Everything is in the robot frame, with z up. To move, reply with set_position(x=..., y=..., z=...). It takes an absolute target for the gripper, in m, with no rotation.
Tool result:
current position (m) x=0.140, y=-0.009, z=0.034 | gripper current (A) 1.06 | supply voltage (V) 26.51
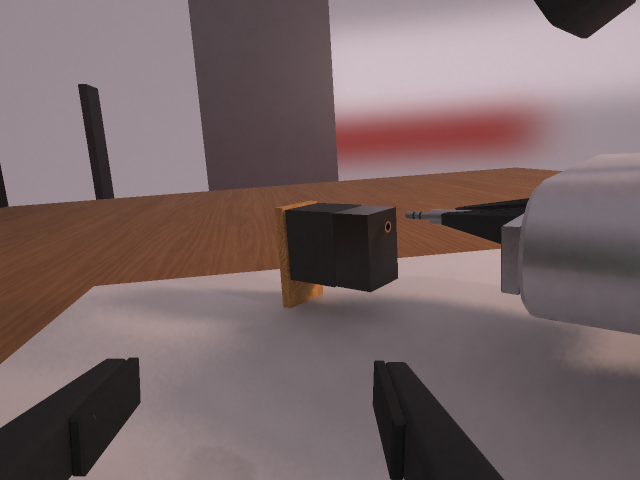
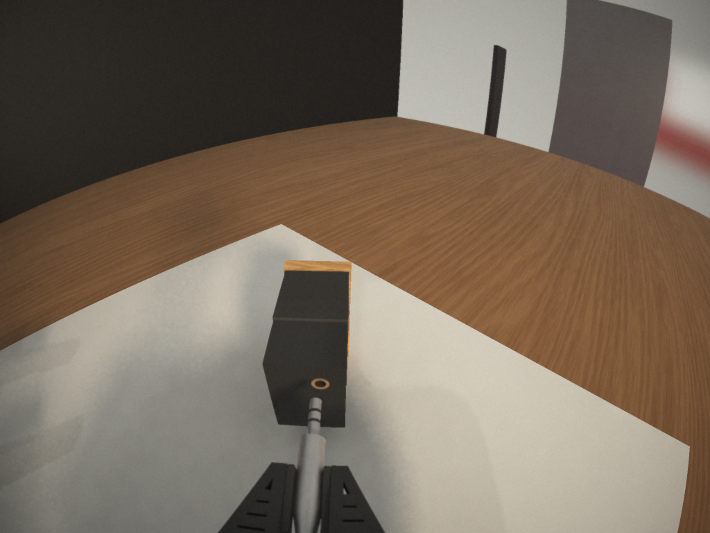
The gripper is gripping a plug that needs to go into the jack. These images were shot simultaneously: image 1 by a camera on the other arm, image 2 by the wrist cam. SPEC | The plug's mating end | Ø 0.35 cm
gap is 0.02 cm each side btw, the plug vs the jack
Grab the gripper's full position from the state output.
x=0.140, y=-0.009, z=0.034
